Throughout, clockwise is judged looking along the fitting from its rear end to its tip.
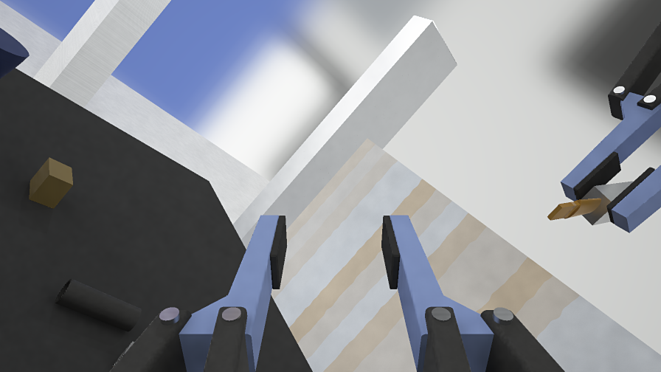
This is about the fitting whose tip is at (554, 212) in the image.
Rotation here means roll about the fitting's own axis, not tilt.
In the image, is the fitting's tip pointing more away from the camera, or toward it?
Toward
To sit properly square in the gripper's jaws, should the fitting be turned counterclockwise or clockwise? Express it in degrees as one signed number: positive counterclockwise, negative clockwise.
-17
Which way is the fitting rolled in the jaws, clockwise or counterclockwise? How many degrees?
Counterclockwise, 17°
